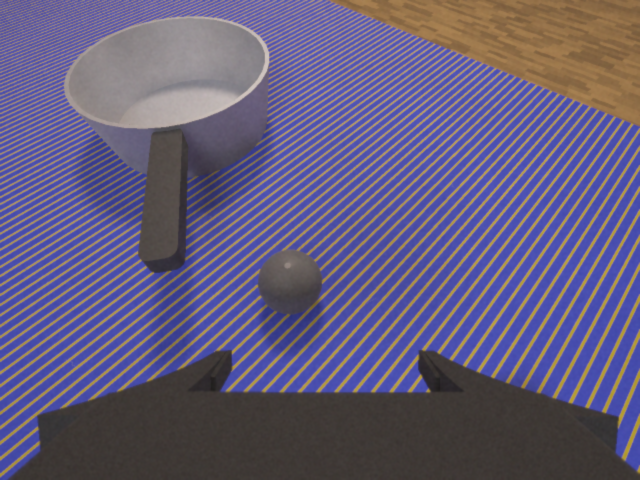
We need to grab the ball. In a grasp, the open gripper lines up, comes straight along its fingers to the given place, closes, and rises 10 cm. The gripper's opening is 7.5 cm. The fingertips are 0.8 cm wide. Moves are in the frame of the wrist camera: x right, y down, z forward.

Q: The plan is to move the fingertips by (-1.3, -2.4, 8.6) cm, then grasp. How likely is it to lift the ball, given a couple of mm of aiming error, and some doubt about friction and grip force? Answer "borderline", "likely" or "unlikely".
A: likely
